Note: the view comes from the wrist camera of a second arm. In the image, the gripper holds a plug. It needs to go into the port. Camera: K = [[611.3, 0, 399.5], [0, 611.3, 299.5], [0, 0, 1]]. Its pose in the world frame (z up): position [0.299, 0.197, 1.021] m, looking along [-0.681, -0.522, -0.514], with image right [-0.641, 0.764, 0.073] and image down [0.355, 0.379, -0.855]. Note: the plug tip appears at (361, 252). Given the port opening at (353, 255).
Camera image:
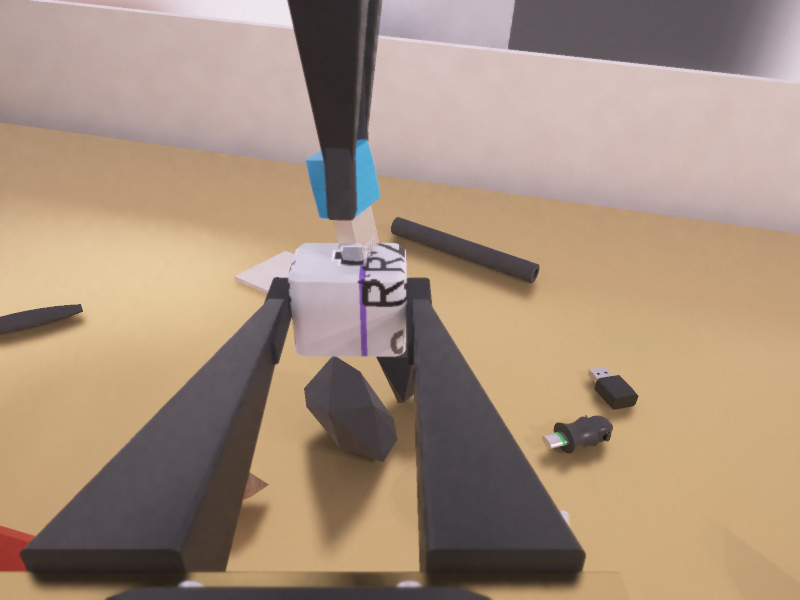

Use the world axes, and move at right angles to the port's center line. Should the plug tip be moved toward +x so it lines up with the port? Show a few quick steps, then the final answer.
Move to the right ≈ -2.7 mm, along [-0.70, 0.71, 0.07]
Move further from the camera ≈ 1.5 mm, along [-0.72, -0.70, 0.00]
x: -2.7 × -0.7 + 1.5 × -0.72 = 0.8 mm
Final answer: Yes

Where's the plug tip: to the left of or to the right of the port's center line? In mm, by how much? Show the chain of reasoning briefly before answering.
Tip at (361, 252), port at (353, 255)
Gap along the axis ≈ 1.8 mm
Pushed straight in, it lands at (361, 257)
Its miss has a component of 8.6 px to the right
Scale that way ≈ 3.19 px/mm
Offset = 8.6 / 3.19 = 2.7 mm
Final answer: 2.7 mm right

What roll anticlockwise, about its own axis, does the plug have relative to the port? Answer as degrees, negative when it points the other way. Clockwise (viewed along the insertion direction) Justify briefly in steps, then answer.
Across its tip, its midline runs from (349, 251) to (373, 253)
Matched to the port, that would run from (347, 254) to (375, 249)
So it's rolled about 28° clockwise
Final answer: -28

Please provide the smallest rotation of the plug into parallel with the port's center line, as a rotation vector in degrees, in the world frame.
[-9, -6, 0]

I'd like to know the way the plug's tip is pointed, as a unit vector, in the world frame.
[-0.15, 0.21, -0.97]

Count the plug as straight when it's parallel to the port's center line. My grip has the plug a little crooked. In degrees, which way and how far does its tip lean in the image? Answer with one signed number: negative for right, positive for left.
-11°

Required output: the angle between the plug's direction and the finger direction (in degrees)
11

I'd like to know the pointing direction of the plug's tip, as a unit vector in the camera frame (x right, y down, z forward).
[0.18, 0.85, 0.49]

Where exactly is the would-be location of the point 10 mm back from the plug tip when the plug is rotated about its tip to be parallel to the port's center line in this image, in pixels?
(360, 222)
